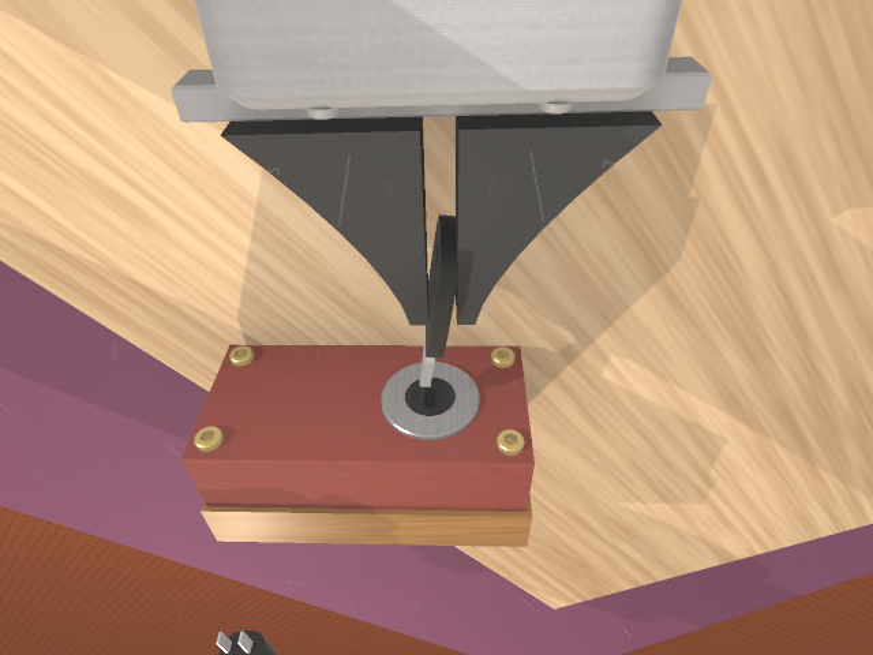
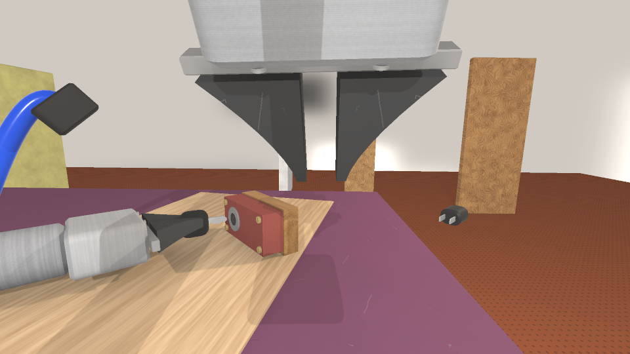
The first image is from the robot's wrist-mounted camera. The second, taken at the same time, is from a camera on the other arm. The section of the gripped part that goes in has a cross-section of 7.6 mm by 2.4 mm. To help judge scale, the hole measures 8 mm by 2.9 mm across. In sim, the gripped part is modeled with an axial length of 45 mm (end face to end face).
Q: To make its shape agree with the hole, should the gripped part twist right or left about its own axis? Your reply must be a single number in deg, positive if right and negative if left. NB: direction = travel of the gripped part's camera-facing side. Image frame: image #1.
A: -2
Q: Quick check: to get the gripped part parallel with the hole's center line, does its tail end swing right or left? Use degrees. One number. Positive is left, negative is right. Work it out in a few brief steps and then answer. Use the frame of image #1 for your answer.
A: Tip at (424, 383)
30 mm back along its center line: (439, 292)
If it were straight, that would be at (419, 291)
The difference has a component of 19.7 px right
At about 4.54 px/mm, that's 19.7 / 4.54 = 4.3 mm
Its tail end leans asin(4.3 / 30) = 8° that way, so its tip points left
So: 8
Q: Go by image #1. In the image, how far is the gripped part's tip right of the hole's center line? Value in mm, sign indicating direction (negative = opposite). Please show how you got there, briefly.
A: Tip at (424, 383), hole at (430, 396)
Gap along the axis ≈ 7.8 mm
Pushed straight in, it lands at (425, 403)
Its miss has a component of 5.2 px left
Scale that way ≈ 3.76 px/mm
Offset = 5.2 / 3.76 = 1.4 mm
So: -1.4
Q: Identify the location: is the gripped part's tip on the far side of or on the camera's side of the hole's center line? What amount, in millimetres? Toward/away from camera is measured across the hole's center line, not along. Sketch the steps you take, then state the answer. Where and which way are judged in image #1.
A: Image #1: tip at (424, 383), hole at (430, 396)
Image #2: tip at (226, 218), hole at (233, 219)
Let g be the gap along the axis, d the offset away from image #1's camera, and s the offset to the right in image #1
s ≈ -1.4 mm
In image #1 it looks 3.3 mm out along the axis: 0.65 g + 0.76 d + 0.01 s = 3.3
In image #2 it looks 6.5 mm out along the axis: 0.93 g + 0.1 d + 0.36 s = 6.5
Solving: g = 7.8 mm, d = -2.3 mm
So: 2.3 mm to the camera's side
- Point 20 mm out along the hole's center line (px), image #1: (427, 342)
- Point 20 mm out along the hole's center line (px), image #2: (214, 223)
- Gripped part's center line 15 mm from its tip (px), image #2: (211, 221)
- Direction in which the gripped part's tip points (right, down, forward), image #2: [0.86, -0.08, 0.51]
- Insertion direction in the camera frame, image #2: [0.78, -0.10, 0.62]
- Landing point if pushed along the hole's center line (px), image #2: (233, 217)
